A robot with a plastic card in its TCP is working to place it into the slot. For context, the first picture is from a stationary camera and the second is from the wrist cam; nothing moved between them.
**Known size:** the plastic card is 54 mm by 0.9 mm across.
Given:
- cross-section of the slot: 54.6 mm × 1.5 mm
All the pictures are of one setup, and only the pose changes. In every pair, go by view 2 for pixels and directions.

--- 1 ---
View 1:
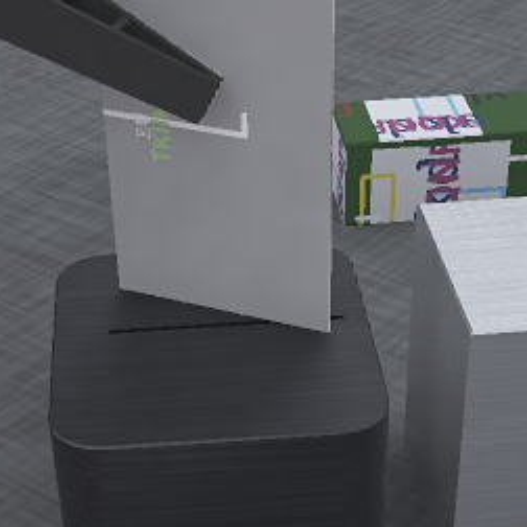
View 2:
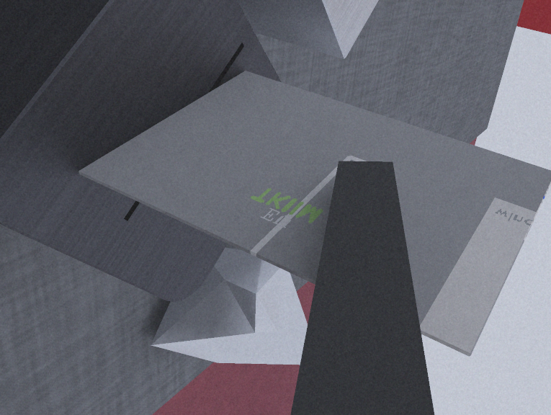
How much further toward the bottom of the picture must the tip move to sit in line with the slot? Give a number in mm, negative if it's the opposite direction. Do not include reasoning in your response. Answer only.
+1.5
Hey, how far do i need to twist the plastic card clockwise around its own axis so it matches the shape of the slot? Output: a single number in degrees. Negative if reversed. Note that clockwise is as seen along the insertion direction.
-29
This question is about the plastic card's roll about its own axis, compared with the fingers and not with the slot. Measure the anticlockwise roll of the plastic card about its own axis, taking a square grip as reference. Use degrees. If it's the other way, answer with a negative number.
-4

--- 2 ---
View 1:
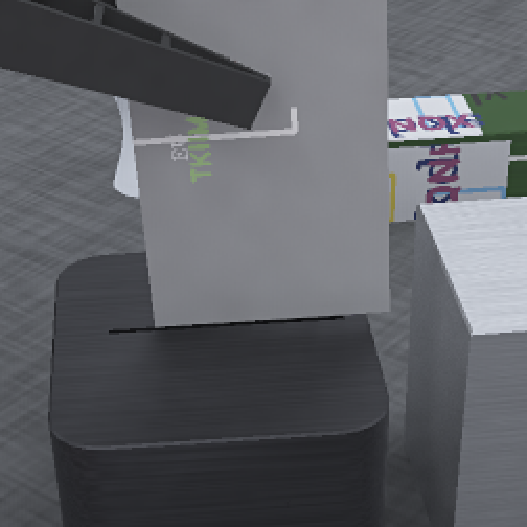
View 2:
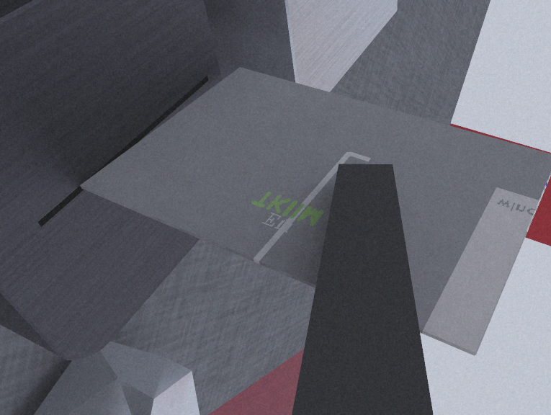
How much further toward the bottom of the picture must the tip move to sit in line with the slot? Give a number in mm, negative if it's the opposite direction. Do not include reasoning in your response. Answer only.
+7.5
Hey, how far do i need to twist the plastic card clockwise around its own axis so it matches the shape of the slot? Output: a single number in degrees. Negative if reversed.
-3
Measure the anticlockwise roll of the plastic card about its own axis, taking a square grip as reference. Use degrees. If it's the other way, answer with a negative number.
0

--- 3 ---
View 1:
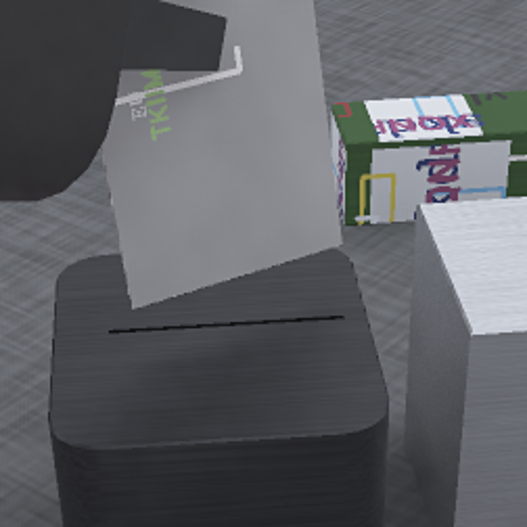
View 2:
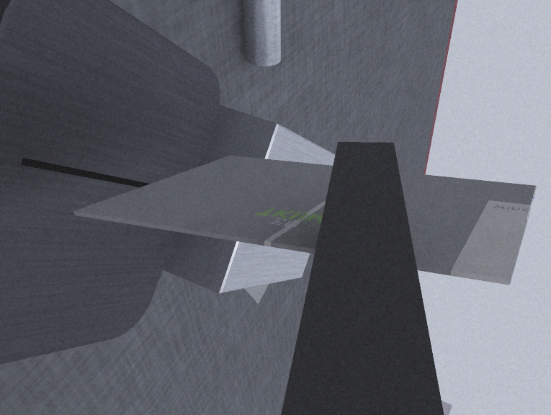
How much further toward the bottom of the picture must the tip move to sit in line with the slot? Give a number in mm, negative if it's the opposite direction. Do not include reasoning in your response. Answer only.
+4.2
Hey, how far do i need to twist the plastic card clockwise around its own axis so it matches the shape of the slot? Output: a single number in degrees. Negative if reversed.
+23
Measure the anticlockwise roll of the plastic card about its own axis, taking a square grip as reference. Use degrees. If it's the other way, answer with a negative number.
-25
